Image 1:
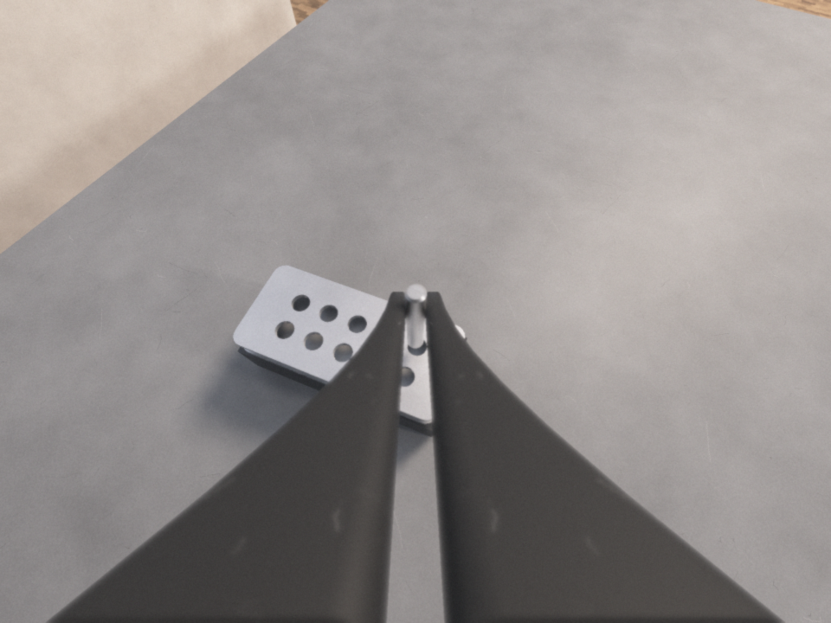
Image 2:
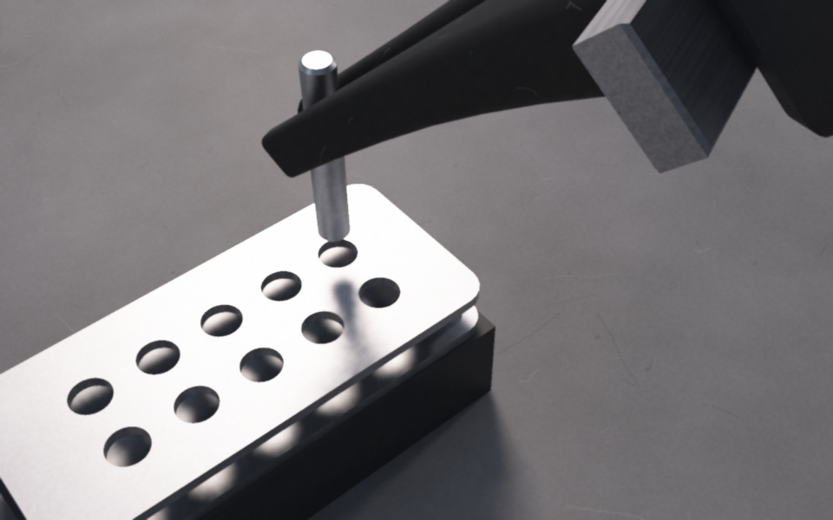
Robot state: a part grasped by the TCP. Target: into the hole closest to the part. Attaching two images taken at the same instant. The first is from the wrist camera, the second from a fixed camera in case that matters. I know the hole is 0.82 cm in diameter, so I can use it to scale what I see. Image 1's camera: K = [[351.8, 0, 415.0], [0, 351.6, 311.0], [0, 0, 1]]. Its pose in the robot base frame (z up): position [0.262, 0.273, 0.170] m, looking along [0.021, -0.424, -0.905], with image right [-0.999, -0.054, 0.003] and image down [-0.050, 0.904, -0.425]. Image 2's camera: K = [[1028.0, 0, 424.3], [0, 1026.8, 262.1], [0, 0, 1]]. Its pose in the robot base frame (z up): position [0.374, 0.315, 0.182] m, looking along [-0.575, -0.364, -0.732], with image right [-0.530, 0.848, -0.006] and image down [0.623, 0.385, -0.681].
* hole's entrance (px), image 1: [417, 346]
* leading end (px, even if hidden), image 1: [415, 341]
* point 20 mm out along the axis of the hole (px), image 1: [417, 327]
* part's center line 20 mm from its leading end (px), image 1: [415, 320]
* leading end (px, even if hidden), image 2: [334, 232]
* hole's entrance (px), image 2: [337, 253]
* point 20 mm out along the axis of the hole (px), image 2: [330, 179]
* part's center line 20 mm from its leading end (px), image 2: [326, 154]
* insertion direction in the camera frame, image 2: [0.01, 0.68, 0.73]
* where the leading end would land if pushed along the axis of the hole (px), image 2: [336, 256]
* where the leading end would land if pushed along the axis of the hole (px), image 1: [415, 346]

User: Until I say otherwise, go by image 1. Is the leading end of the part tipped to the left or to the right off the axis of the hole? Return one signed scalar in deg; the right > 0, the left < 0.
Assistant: 0

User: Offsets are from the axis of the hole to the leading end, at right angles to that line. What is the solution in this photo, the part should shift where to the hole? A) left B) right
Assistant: B

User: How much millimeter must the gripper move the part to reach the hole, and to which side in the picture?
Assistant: 1 mm to the right

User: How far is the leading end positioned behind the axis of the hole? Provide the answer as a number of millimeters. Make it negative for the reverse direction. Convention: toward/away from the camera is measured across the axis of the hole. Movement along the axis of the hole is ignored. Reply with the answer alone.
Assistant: 0

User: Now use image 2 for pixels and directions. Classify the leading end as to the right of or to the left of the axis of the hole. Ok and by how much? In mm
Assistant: 0 mm
